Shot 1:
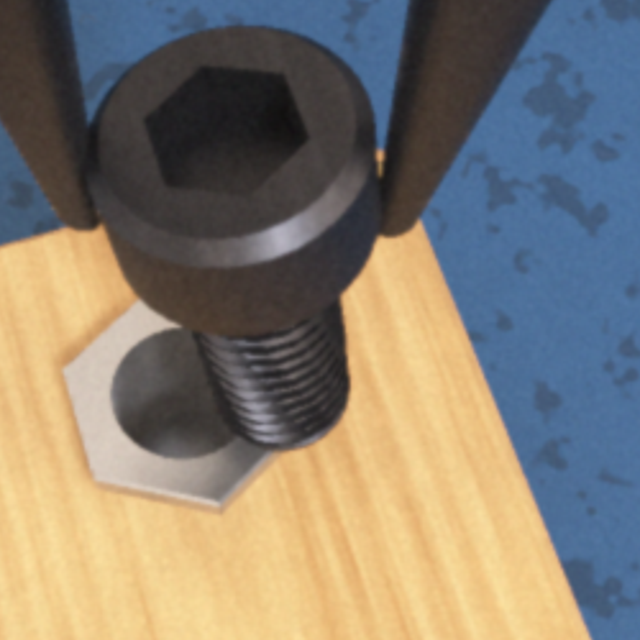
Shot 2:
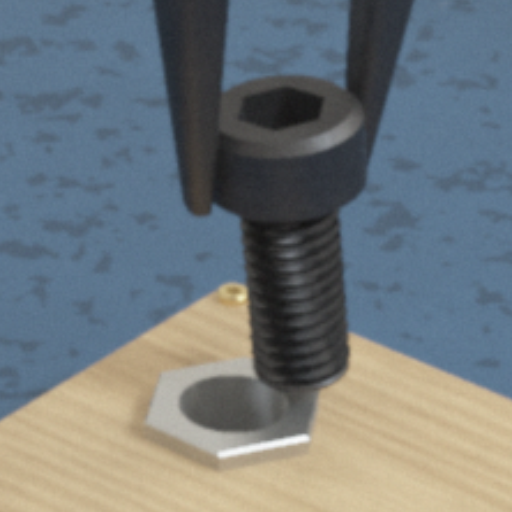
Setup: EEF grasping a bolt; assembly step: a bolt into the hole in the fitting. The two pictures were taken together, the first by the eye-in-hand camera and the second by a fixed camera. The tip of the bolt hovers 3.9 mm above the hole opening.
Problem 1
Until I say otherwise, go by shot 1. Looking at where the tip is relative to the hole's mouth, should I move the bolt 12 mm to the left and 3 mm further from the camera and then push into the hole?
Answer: No. Tilt the bolt's rear end 5.7° to the right and 2.4° nearer to the camera, pivoting on its tip. Then make that move, and slide it straight in.
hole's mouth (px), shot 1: (183, 391)
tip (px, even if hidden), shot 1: (283, 392)
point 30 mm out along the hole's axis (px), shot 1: (162, 257)
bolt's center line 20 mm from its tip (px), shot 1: (263, 301)
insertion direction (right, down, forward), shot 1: [0.04, 0.35, 0.94]
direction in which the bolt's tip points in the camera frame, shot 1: [0.14, 0.38, 0.91]
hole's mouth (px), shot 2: (233, 403)
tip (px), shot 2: (302, 367)
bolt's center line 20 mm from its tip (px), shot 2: (293, 261)
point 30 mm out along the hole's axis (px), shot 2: (237, 238)
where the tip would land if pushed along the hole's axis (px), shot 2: (301, 388)
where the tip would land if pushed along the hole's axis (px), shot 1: (283, 407)
